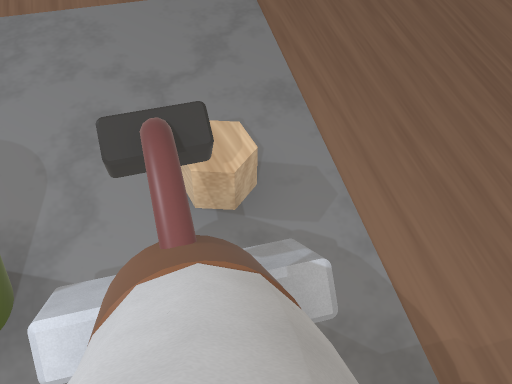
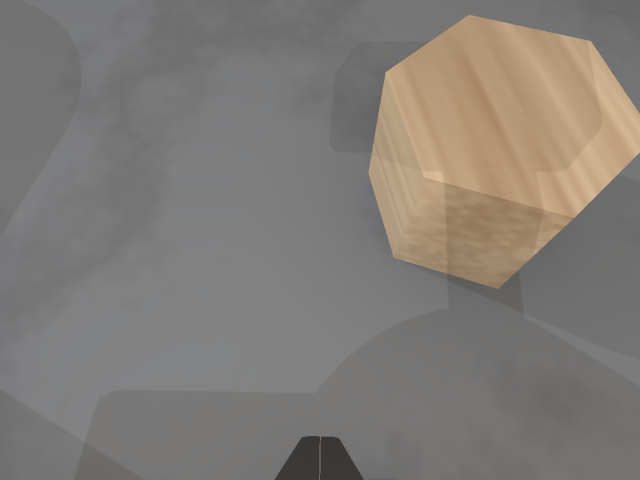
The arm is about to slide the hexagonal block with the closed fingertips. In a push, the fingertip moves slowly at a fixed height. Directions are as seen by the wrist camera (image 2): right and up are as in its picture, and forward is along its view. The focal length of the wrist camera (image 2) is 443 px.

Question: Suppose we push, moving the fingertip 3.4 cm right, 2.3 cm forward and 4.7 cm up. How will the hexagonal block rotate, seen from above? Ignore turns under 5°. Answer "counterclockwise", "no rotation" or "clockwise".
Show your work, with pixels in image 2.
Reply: The push goes from (320, 443) to (449, 224).
In image 2, it goes mostly up.
The center of mass is at (484, 158). Projected to the push's height, it's at (472, 178).
The push's line passes through the center of mass.
Pushing up, through the center of mass, slides it with almost no turn.
Answer: no rotation

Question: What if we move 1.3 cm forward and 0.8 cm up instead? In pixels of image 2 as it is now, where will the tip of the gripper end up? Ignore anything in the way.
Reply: (320, 386)

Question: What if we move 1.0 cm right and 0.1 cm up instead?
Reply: (366, 440)
